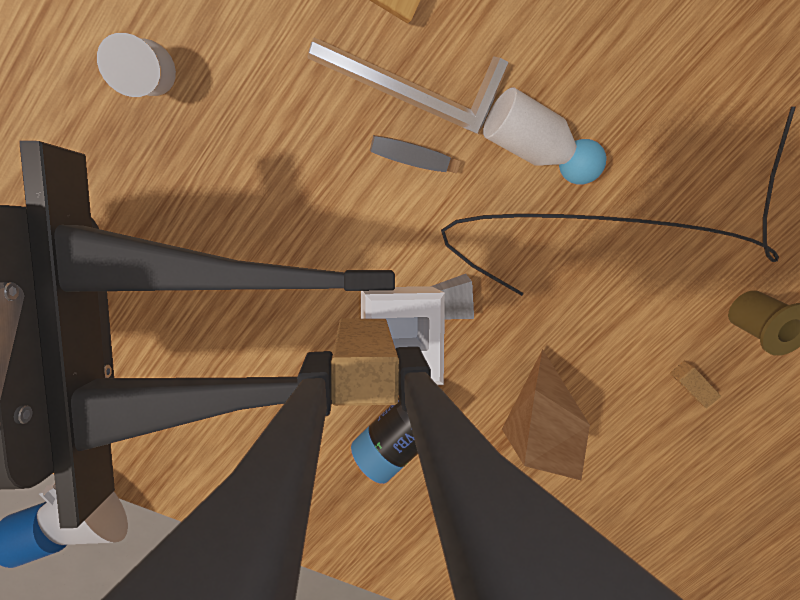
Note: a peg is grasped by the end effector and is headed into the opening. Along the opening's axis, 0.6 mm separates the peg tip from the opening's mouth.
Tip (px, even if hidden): (363, 334)
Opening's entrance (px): (406, 334)
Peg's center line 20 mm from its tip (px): (364, 353)
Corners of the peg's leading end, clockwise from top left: (342, 320), (383, 320), (383, 349), (342, 349)
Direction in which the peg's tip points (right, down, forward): [-0.08, -0.14, 0.99]
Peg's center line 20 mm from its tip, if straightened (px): (369, 352)
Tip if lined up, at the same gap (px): (406, 335)
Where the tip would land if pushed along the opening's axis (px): (363, 334)
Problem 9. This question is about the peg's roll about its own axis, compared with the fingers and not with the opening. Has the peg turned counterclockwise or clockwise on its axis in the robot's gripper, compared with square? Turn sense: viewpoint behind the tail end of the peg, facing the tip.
Clockwise
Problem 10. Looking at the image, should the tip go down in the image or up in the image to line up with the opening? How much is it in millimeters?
0.5 mm down
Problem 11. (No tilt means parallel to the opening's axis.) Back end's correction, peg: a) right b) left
a
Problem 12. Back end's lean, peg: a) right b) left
b
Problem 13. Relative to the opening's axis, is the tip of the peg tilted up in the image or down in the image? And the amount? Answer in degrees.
1° up
